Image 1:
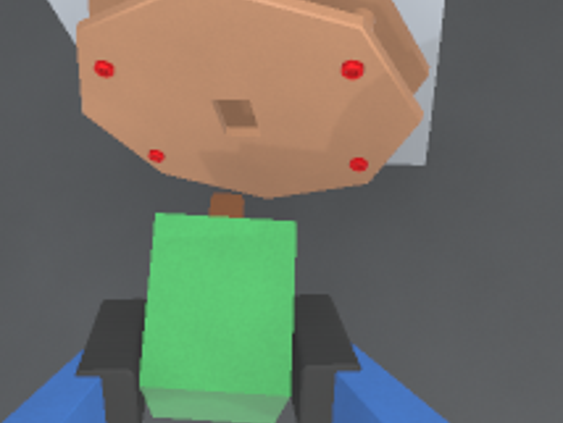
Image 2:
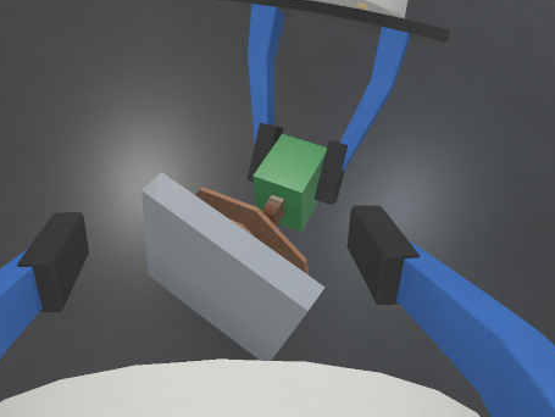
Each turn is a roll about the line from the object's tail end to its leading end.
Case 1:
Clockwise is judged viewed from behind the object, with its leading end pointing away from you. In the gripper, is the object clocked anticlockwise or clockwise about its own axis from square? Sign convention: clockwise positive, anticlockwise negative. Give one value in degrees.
1
